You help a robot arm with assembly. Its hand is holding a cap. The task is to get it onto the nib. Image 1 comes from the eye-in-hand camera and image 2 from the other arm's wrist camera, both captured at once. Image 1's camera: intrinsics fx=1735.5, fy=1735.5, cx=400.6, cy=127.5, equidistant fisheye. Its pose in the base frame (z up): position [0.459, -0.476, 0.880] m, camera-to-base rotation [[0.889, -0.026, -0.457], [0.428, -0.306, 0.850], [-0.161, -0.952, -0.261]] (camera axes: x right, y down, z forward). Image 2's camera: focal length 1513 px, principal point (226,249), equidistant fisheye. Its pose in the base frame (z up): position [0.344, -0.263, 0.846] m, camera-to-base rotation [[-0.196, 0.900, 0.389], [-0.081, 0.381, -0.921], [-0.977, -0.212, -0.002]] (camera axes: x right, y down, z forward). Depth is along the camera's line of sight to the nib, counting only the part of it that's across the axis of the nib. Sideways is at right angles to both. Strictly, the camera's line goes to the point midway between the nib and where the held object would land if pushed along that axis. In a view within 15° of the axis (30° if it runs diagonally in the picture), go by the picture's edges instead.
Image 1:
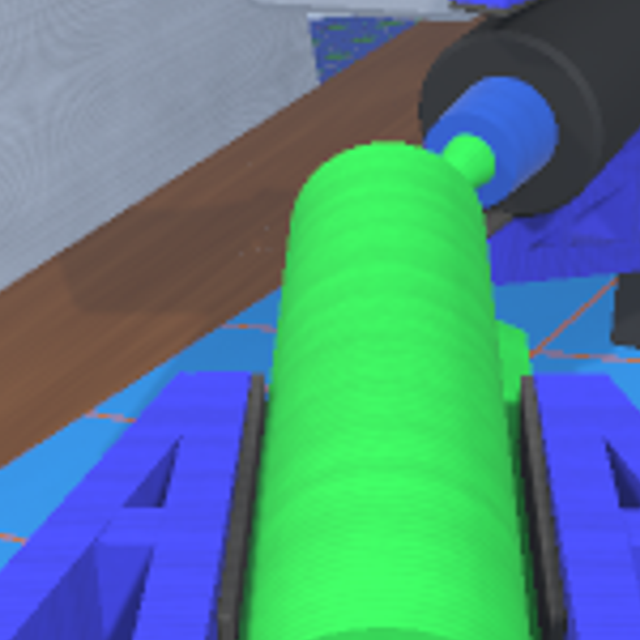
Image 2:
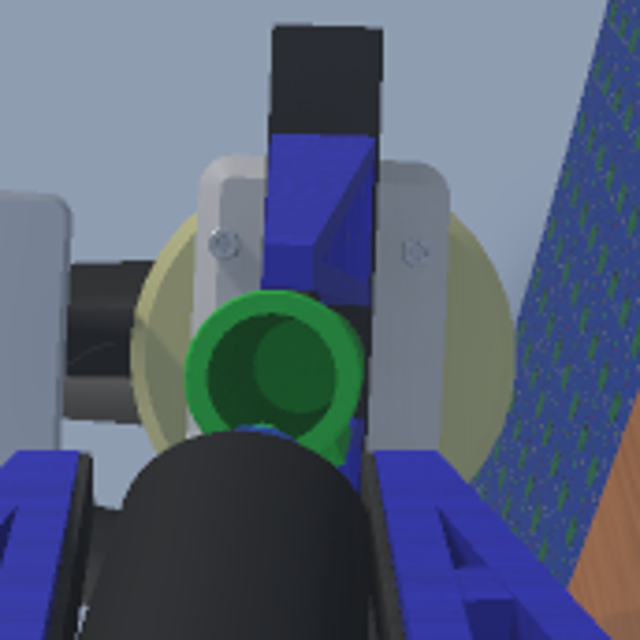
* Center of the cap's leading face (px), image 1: (388,231)
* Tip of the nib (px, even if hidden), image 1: (442,185)
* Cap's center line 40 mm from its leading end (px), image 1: (385,549)
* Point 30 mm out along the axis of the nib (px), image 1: (254,354)
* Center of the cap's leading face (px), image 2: (271,378)
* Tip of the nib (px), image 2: (263,439)
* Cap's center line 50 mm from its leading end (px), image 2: (301,365)
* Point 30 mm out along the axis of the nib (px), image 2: (293,280)
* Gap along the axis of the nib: 10.0 mm
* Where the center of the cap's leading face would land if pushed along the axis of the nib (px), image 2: (259,439)
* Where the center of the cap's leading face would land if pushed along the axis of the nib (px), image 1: (442,181)
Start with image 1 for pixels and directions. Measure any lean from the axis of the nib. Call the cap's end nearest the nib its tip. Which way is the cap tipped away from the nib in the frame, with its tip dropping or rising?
rising
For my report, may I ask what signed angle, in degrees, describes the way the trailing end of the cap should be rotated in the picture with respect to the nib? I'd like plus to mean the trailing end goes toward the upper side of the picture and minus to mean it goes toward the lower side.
+18.2°
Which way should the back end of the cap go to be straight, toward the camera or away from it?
Away from the camera, by 17.7°.
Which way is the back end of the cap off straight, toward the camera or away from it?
Toward the camera, by 17.7°.
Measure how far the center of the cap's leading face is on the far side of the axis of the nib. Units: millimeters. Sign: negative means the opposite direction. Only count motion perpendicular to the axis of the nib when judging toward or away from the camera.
-0.2
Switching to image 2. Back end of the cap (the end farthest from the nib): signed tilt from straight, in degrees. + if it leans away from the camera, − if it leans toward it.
24.9°
